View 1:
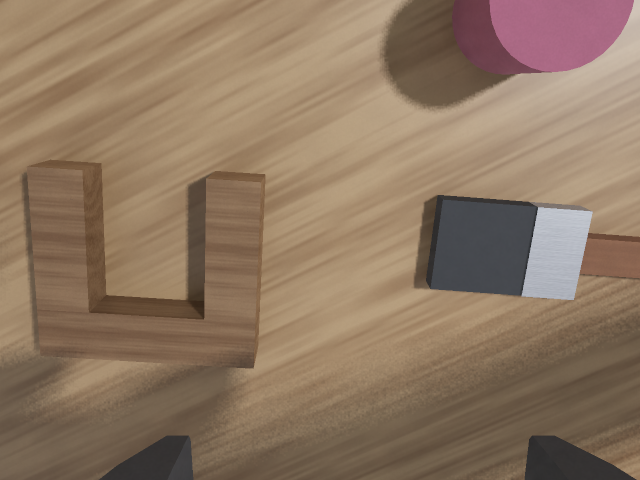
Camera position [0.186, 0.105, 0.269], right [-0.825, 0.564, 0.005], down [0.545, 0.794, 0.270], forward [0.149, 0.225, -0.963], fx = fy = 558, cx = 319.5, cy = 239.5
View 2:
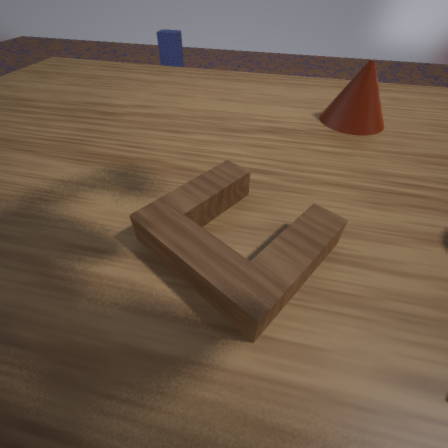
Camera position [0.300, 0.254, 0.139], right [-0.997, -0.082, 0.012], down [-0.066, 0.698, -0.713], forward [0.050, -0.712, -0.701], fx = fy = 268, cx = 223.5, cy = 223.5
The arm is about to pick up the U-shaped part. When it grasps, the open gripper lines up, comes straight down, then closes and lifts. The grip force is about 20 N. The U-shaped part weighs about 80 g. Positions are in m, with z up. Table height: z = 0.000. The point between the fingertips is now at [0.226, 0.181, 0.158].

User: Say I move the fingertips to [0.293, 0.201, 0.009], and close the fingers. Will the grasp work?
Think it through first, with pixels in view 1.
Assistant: Open fingertips: [175, 364] and [326, 364]
Their height above the table: 0.009 m
Way in: a finger hits the U-shaped part at [167, 363].
Answer: No.
